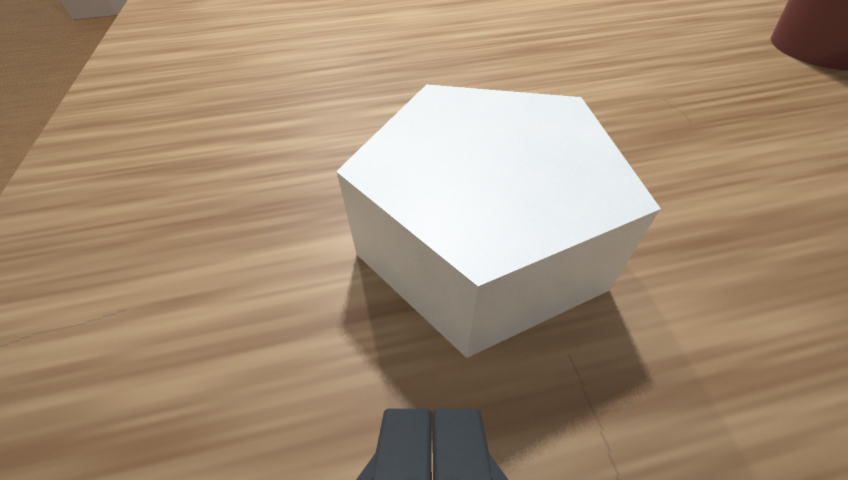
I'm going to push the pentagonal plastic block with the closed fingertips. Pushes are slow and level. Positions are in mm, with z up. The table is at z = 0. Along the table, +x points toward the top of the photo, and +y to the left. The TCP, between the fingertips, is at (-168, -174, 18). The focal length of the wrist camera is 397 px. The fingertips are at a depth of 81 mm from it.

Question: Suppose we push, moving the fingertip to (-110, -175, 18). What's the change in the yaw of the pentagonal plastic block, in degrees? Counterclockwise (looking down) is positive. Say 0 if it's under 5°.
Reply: -11

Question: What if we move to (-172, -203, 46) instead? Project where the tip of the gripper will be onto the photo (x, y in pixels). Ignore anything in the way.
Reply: (636, 395)

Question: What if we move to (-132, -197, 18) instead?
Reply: (516, 276)
